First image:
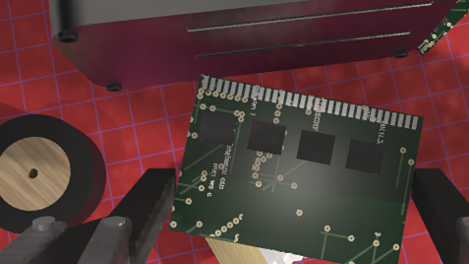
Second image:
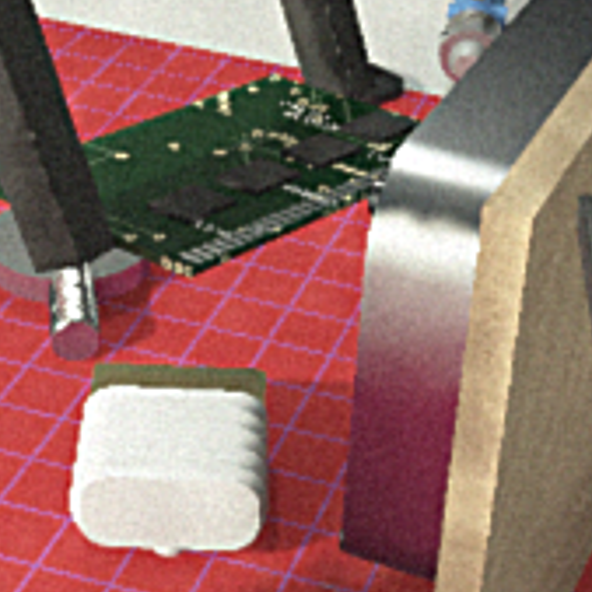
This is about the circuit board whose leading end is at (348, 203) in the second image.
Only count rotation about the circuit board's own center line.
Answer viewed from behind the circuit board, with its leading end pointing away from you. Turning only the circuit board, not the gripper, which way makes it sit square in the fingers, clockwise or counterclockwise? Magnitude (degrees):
0°

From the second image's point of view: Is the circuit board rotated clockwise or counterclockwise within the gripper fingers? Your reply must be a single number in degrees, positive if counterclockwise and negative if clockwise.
0
